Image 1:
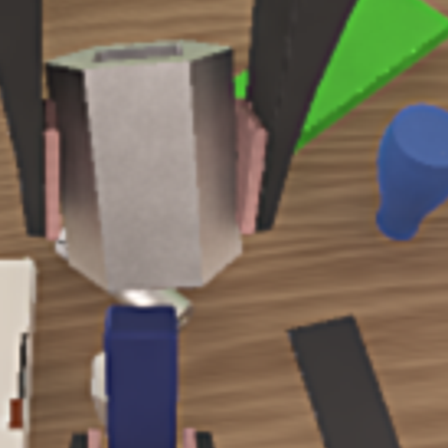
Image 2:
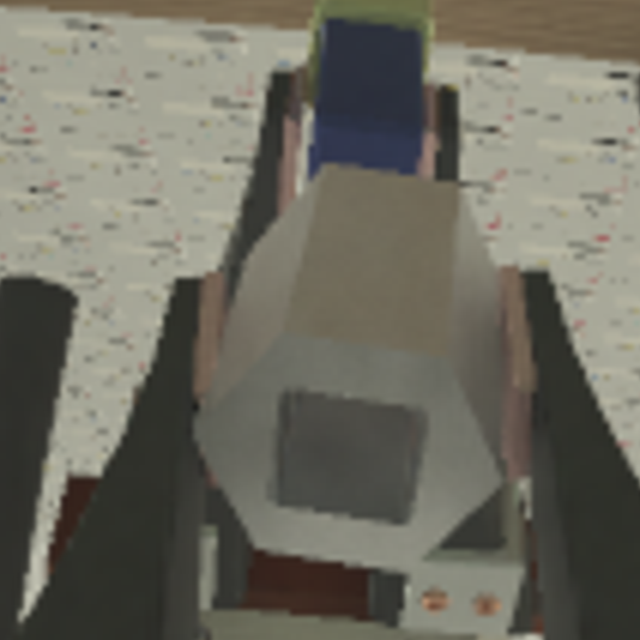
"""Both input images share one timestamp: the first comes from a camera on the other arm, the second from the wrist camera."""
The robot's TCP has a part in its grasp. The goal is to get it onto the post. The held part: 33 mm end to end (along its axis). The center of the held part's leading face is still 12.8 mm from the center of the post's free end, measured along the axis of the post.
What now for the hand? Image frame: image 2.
Swing the part's rear end 4° right, pivoting on its leading end. Move the part 2.0 mm left and 5.3 mm closer to the camera. Then guide it straight on.
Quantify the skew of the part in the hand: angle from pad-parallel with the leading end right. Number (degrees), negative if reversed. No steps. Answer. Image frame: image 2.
6
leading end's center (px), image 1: (155, 259)
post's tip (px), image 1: (141, 317)
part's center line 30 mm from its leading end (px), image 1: (139, 75)
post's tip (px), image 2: (362, 174)
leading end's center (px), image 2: (377, 272)
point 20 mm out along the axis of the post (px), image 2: (359, 261)
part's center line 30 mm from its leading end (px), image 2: (350, 436)
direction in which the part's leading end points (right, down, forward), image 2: [0.08, -0.49, 0.87]
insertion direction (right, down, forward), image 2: [0.01, -0.50, 0.87]
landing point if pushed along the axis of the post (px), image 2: (378, 216)
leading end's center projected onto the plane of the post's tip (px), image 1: (155, 330)
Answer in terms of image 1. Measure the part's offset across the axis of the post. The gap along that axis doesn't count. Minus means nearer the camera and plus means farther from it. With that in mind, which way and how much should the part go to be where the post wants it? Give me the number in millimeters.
+5.1 mm
